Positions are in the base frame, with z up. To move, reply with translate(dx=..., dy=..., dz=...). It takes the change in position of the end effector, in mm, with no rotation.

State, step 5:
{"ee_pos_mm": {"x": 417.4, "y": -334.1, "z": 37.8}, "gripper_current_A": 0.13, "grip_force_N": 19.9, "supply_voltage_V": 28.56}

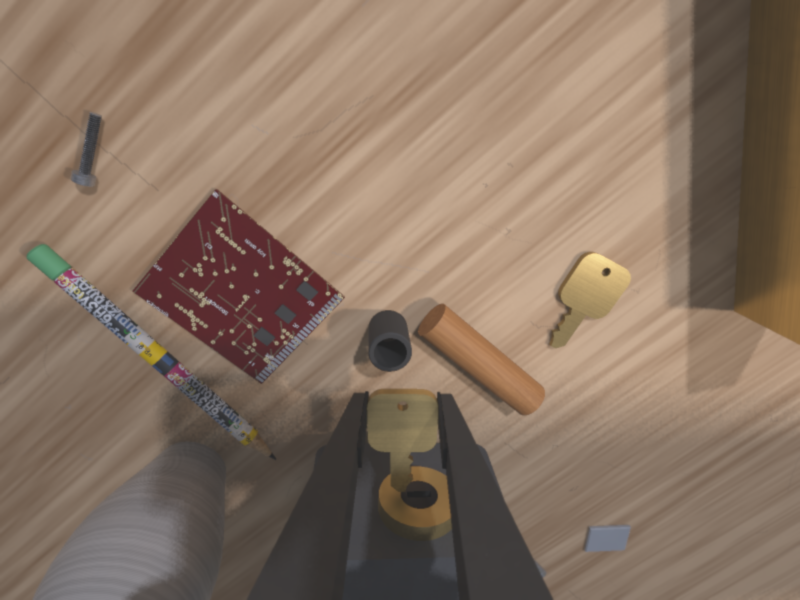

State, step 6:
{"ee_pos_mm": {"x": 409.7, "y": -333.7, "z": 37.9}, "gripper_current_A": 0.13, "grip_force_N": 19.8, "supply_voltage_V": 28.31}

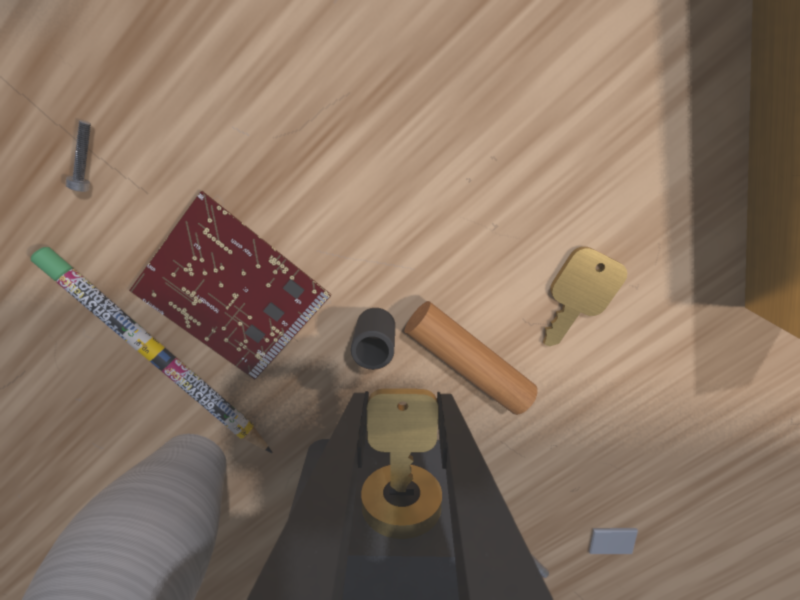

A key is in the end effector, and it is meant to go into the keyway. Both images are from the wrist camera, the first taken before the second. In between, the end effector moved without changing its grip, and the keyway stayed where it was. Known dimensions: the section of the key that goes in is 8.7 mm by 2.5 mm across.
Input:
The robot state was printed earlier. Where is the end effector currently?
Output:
{"x": 409.7, "y": -333.7, "z": 37.9}

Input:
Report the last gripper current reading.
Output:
0.13 A

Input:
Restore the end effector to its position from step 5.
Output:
translate(dx=7.7, dy=-0.4, dz=-0.1)
